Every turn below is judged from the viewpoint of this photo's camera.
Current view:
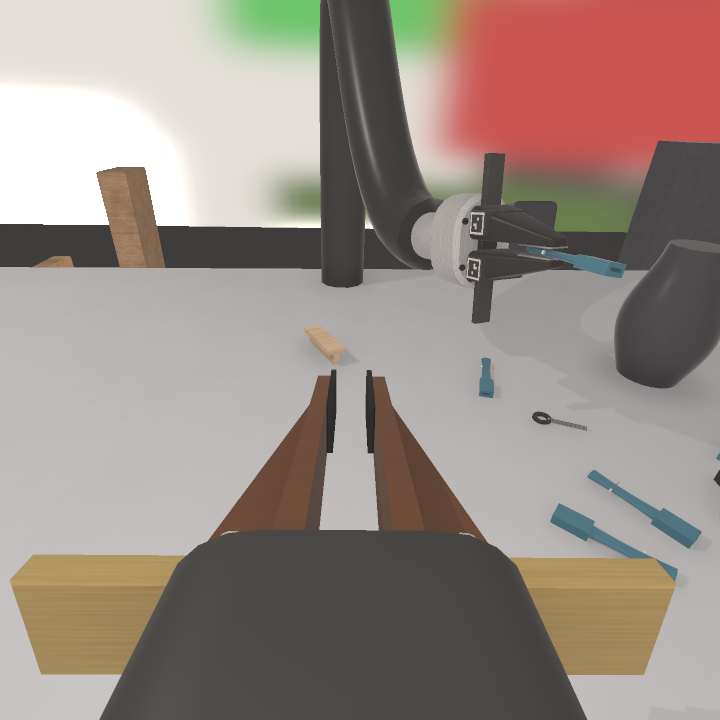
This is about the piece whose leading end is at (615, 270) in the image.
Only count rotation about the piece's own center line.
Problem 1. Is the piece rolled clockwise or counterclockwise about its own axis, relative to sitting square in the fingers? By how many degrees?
11° clockwise
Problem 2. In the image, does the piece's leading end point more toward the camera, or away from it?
toward
